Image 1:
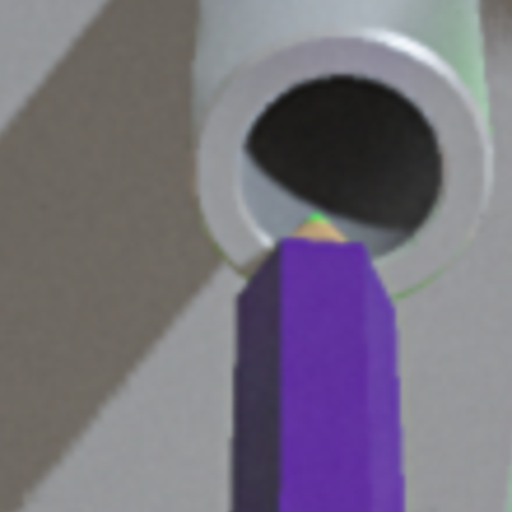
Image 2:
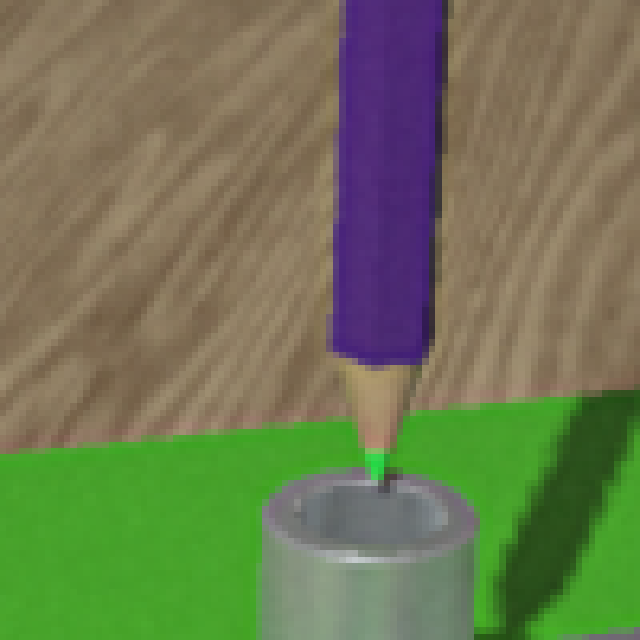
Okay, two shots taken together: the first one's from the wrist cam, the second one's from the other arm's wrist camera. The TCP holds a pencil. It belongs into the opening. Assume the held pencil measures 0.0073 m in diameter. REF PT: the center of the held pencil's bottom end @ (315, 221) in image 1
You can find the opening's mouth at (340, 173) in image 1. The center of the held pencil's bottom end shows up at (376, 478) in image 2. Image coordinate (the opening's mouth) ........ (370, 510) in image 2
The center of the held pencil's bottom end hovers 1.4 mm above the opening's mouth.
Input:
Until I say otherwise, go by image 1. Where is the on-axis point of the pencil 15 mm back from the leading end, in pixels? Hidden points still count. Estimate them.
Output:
(316, 353)
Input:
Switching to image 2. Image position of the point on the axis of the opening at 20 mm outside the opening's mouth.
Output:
(382, 231)
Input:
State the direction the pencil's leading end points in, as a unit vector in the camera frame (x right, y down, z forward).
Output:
[-0.05, 0.92, 0.39]
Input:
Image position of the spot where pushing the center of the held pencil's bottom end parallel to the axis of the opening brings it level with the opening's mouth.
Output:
(375, 497)
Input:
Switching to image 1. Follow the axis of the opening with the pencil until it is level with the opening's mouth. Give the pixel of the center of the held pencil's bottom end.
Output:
(315, 209)
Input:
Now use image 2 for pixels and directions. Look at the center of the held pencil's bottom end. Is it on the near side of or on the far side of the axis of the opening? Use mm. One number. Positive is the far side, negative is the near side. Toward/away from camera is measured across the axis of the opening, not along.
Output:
2.2
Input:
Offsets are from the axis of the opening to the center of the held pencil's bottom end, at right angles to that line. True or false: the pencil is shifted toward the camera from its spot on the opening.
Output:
False
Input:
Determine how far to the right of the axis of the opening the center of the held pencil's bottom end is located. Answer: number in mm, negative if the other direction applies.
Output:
0.3
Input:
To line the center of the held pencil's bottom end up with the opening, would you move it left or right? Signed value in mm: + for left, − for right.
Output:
0.3
